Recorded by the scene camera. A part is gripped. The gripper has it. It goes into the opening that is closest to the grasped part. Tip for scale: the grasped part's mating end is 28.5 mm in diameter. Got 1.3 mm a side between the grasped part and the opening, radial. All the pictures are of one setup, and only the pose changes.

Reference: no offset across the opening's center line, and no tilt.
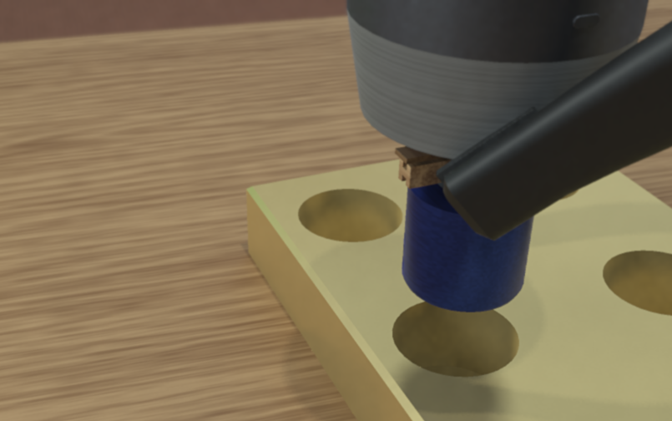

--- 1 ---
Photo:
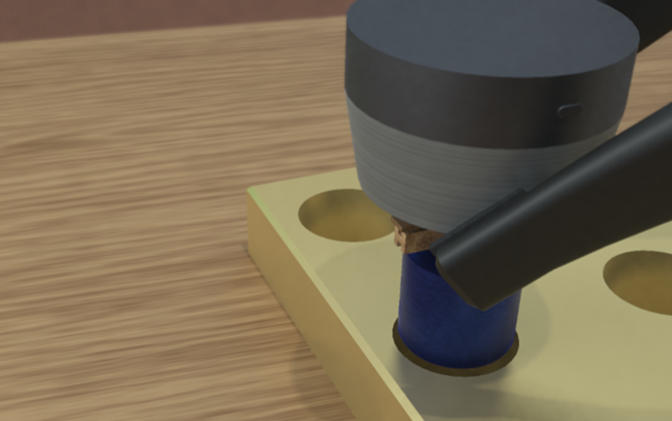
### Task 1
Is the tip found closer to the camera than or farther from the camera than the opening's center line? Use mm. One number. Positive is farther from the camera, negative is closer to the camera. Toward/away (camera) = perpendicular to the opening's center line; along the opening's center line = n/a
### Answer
1
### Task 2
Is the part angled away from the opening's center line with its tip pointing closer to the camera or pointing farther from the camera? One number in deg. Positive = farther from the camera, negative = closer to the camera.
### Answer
0
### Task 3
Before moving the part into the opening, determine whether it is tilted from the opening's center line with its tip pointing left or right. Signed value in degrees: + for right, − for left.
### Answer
0
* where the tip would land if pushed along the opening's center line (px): (455, 333)

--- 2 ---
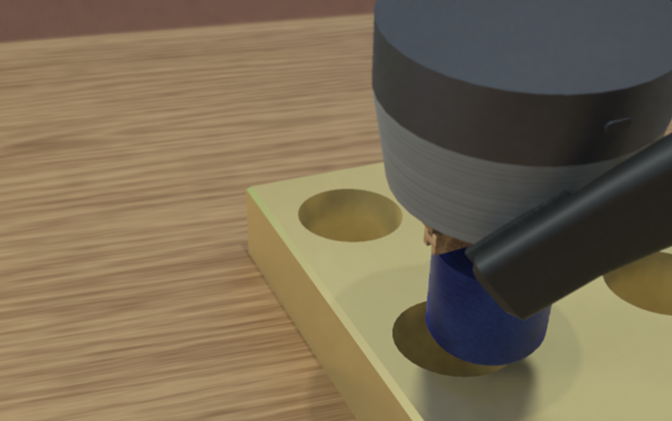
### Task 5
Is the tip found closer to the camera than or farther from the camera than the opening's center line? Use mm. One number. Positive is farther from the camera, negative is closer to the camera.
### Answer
-3
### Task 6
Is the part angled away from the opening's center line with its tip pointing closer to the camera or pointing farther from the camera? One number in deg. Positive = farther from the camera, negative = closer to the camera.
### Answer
6
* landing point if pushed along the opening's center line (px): (482, 346)

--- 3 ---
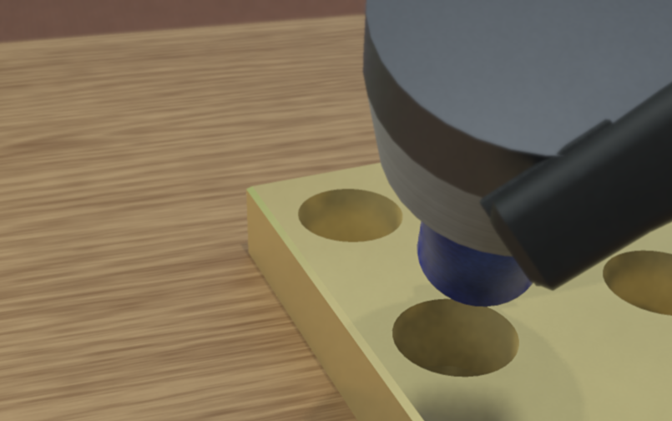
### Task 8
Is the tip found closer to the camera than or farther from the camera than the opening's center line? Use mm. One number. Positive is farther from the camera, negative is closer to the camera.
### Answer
1
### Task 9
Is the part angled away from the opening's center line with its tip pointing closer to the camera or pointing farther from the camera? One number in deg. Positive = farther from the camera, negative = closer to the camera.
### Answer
27
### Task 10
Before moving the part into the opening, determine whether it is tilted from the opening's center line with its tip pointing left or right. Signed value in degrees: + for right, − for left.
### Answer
-4
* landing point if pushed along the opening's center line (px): (468, 335)

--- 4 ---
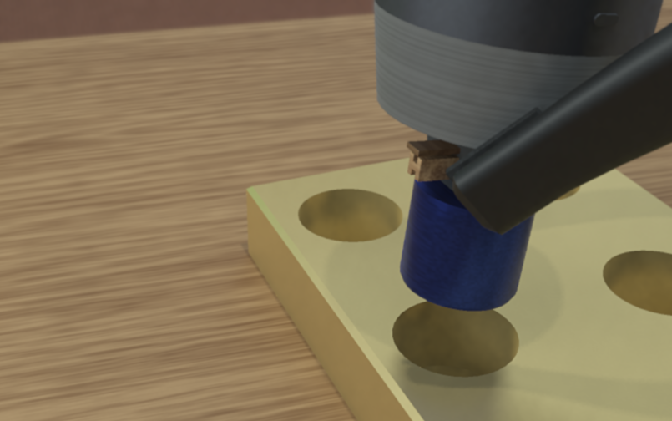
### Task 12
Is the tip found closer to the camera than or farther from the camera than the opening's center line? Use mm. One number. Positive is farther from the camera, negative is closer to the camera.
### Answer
4
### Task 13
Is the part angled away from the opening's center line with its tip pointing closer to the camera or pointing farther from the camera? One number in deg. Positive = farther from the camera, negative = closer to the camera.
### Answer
-6
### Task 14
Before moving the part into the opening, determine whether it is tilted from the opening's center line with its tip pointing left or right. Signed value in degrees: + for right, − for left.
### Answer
-4
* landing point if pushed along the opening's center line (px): (452, 325)
